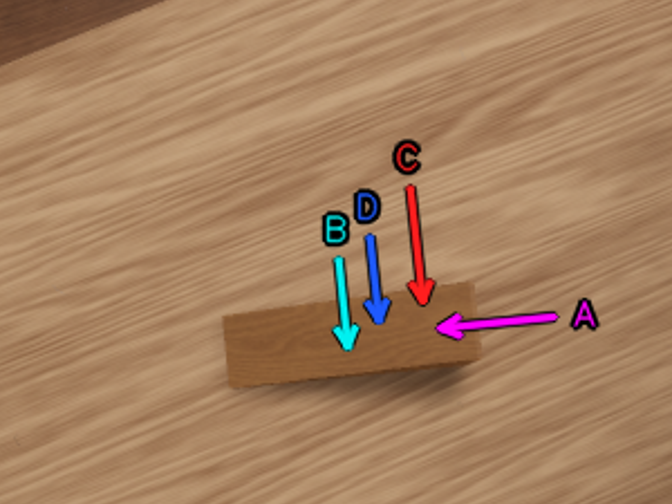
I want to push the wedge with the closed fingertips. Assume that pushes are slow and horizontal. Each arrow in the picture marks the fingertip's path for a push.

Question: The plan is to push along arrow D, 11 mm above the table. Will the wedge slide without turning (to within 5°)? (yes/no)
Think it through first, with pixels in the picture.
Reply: The push goes from (370, 237) to (378, 320).
In the picture, it goes mostly down.
The center of mass is at (380, 334).
The push's line passes through the center of mass.
Pushing down, through the center of mass, slides it with almost no turn.
Answer: yes
